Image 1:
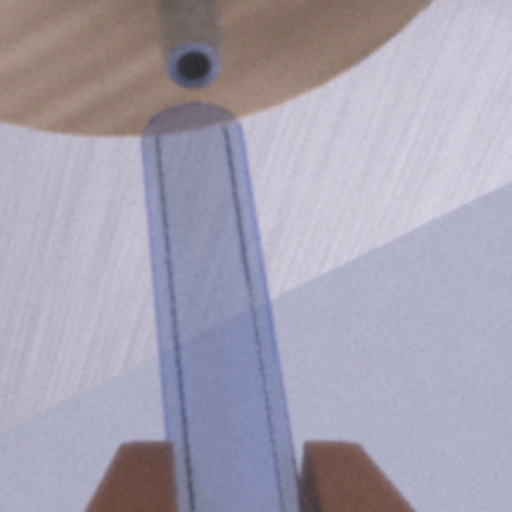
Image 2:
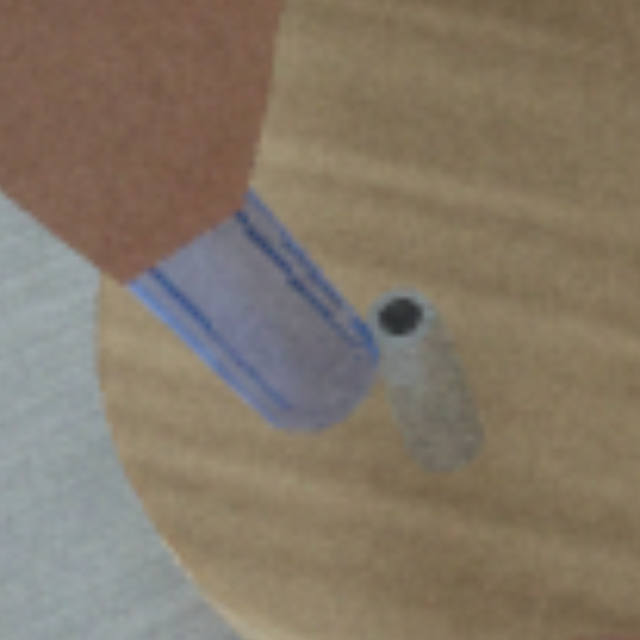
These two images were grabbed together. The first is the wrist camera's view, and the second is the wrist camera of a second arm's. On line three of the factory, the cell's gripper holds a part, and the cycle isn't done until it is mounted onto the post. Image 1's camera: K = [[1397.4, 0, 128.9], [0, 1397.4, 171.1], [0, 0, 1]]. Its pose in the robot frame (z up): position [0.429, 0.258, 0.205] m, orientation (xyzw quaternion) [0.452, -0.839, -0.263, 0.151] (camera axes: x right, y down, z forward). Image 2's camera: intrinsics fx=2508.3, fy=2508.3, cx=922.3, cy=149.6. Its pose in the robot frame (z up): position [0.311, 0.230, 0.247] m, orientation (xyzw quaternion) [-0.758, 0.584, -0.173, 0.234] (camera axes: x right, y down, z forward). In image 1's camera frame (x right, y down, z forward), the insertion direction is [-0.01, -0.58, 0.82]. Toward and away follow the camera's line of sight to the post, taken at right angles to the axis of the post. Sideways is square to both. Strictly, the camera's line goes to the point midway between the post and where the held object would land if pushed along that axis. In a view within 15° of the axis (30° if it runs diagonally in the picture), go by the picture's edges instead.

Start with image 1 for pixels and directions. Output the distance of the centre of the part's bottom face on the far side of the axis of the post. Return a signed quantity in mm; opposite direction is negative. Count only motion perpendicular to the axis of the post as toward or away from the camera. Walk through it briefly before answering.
Image 1: leading end at [192, 138], post at [193, 66]
Image 2: leading end at [314, 369], post at [400, 317]
Let g be the gap along the axis, d the offset away from image 1's camera, and s the offset to the right in image 1
s ≈ -0.7 mm
In image 1 it looks 5.8 mm out along the axis: 0.52 g + 0.86 d + 0.01 s = 5.8
In image 2 it looks -1.2 mm out along the axis: 0.53 g - 0.35 d - 0.77 s = -1.2
Solving: g = 0.8 mm, d = 6.2 mm
Answer: 6.2

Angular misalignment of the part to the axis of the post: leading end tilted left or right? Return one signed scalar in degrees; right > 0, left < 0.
-1

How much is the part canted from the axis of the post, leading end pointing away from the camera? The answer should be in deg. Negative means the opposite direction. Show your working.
Leading end at [192, 138]
30 mm back along its center line: [230, 452]
If it were straight, that would be at [216, 401]
The difference has a component of 56.3 px away from the camera
At about 10.96 px/mm, that's 56.3 / 10.96 = 5.1 mm
Its rear end leans asin(5.1 / 30) = 10° that way, so its leading end points towards the camera
Answer: -10

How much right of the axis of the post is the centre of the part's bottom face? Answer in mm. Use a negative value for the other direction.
-0.7

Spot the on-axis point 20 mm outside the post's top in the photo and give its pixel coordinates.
[209, 219]

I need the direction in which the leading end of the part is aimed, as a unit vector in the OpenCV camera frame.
[-0.05, -0.71, 0.71]

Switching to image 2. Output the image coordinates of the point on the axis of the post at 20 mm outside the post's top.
[335, 139]

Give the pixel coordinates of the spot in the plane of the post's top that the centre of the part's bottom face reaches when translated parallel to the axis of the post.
[316, 376]

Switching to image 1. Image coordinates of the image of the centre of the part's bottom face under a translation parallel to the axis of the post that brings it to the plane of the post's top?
[191, 132]
